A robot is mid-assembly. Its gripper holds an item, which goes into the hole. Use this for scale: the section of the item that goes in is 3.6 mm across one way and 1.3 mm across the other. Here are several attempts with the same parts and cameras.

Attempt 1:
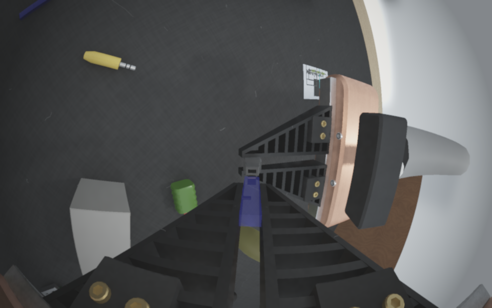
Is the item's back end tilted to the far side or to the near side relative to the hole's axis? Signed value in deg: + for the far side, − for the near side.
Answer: 0
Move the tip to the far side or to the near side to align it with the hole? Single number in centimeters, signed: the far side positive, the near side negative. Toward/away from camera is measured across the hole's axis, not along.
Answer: 0.00
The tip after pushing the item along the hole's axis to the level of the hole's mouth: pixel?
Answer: (252, 171)

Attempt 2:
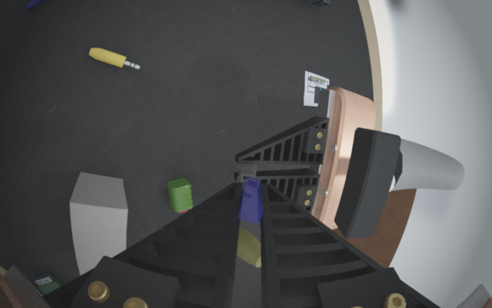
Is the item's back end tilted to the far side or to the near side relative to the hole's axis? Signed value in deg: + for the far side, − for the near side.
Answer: -4
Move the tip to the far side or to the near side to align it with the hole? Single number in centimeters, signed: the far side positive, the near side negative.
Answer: 0.37
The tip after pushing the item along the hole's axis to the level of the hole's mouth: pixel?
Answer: (252, 171)

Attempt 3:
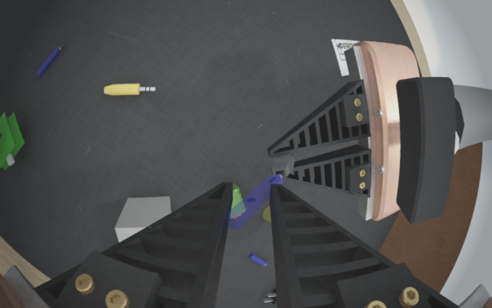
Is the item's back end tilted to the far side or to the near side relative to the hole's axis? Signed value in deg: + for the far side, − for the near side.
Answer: 9
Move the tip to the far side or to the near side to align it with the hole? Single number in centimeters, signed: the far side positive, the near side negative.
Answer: 0.07
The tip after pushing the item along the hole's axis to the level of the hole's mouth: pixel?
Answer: (282, 172)

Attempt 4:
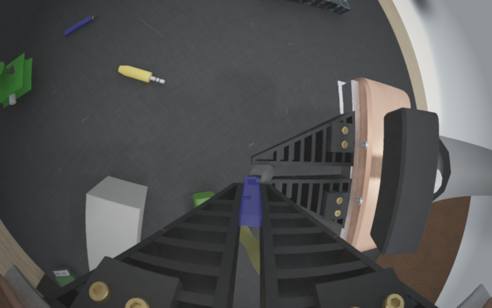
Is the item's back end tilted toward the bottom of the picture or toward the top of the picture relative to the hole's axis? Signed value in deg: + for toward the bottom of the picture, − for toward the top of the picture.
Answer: 9
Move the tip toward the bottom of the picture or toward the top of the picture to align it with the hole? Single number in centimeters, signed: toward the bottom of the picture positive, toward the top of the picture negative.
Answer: 0.04
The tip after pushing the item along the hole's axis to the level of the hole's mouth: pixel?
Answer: (252, 175)

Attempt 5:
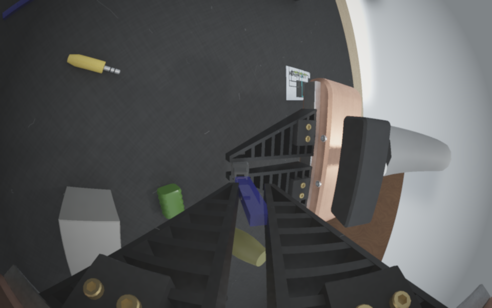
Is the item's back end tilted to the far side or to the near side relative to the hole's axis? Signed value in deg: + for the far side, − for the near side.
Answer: 1
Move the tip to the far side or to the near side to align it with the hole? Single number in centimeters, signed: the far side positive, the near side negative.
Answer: 0.30
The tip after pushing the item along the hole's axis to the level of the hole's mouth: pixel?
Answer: (239, 170)

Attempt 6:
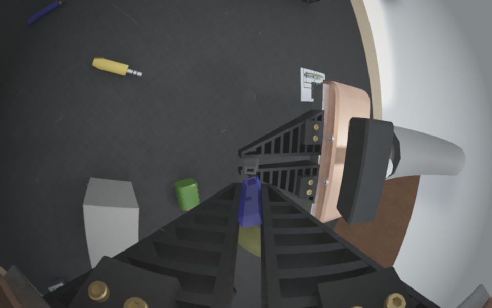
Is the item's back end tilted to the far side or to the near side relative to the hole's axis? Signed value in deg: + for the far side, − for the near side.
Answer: 0
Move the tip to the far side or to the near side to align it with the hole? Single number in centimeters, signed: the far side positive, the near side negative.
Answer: 0.32
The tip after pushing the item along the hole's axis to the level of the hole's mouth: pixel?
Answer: (252, 165)

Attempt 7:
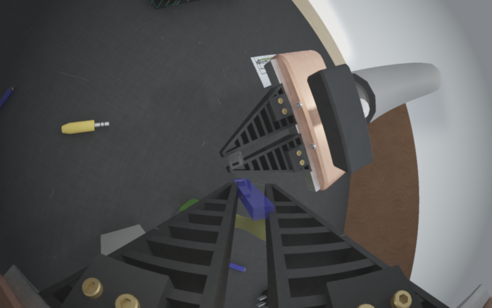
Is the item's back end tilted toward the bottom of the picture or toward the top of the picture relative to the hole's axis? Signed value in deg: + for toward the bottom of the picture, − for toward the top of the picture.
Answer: -3
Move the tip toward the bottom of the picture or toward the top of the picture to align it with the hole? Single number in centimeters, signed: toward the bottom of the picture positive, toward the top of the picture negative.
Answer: -0.21
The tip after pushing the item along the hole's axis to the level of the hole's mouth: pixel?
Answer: (236, 167)

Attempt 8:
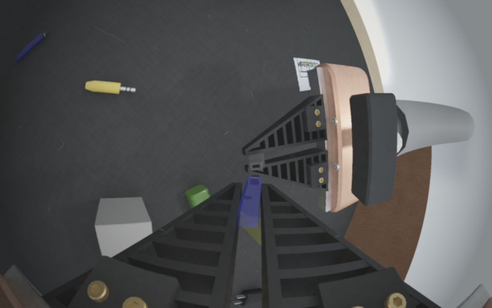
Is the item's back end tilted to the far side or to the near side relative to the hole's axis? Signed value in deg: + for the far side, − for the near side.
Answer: 0
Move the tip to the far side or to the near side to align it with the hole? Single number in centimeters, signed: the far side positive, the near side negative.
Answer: 0.01
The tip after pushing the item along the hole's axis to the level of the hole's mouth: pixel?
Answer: (256, 166)
